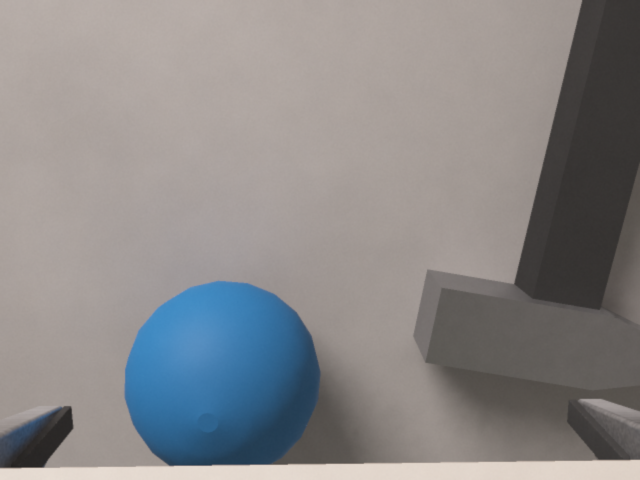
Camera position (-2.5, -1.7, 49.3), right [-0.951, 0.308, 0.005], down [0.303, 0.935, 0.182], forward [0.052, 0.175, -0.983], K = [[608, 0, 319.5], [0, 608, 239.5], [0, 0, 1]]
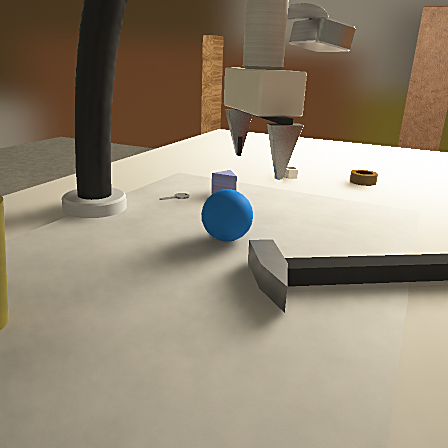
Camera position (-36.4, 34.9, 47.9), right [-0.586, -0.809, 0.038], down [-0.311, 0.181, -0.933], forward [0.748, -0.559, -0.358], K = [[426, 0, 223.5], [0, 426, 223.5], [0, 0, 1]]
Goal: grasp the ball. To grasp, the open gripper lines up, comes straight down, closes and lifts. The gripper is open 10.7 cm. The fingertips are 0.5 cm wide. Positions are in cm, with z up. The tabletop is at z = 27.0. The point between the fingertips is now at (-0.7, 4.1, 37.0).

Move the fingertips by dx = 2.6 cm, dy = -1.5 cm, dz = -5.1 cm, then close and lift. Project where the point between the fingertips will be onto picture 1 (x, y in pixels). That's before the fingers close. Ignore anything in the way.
(220, 314)

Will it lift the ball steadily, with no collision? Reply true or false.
false
